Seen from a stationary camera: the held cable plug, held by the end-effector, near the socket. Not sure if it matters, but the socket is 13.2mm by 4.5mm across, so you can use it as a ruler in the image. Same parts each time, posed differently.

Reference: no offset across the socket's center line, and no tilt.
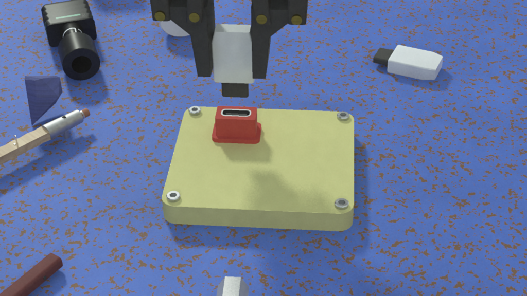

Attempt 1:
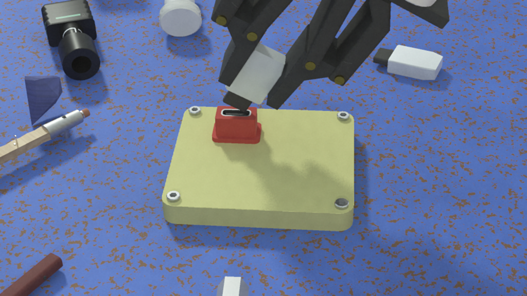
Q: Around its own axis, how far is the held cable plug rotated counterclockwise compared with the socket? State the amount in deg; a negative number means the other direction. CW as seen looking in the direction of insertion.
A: 1
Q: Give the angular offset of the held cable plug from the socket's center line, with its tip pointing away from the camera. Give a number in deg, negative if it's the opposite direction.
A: 9
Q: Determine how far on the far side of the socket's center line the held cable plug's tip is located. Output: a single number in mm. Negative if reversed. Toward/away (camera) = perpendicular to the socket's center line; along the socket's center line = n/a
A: 2
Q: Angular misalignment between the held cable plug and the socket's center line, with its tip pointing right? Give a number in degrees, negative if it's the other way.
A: -29
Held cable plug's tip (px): [234, 105]

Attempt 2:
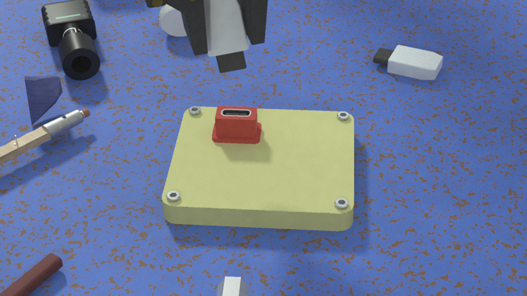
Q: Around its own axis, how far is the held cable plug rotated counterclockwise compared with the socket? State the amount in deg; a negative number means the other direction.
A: 6
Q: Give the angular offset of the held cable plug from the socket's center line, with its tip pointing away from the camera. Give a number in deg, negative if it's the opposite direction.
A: -11
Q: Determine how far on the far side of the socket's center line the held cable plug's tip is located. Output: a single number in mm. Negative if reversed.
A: -4
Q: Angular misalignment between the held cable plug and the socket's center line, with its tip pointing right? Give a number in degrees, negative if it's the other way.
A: 10
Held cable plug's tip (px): [233, 69]
